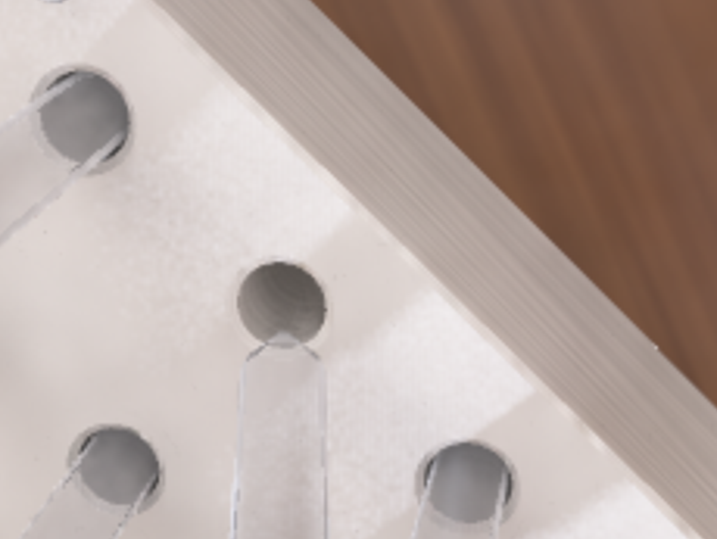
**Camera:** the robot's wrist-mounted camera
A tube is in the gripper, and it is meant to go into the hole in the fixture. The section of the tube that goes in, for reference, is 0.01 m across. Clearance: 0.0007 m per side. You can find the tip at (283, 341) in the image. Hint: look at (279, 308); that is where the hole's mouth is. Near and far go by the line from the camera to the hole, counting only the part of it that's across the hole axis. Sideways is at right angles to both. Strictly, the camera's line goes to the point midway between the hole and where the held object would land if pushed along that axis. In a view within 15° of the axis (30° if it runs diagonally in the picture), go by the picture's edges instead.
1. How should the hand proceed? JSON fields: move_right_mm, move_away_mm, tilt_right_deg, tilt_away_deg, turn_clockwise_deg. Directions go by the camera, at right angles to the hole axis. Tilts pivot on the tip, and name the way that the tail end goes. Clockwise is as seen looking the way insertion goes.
{"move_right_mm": -2.4, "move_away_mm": 0.0, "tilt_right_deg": -13, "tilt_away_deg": -2, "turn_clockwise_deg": 0}
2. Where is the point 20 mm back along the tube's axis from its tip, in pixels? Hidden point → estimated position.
(282, 429)
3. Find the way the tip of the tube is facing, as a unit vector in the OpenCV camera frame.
[0.00, -0.57, 0.82]
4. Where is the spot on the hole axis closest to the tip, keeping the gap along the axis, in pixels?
(266, 330)
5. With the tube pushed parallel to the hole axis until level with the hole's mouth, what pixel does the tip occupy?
(296, 318)
